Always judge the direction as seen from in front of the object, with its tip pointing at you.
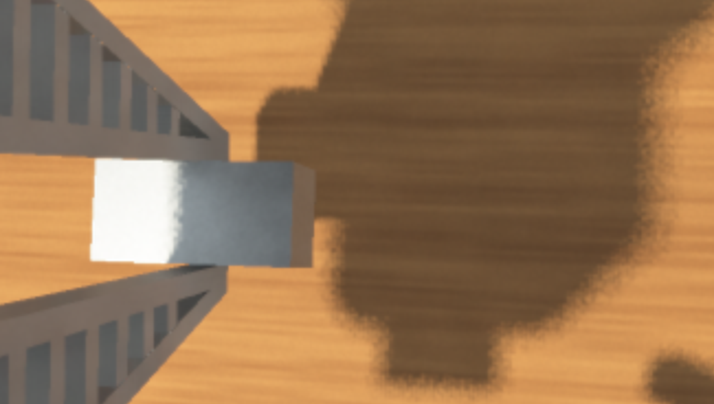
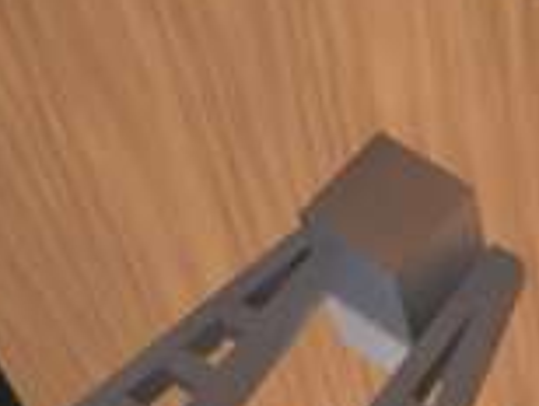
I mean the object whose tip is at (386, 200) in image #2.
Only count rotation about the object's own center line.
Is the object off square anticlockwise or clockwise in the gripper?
Clockwise

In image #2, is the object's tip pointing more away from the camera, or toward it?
Toward
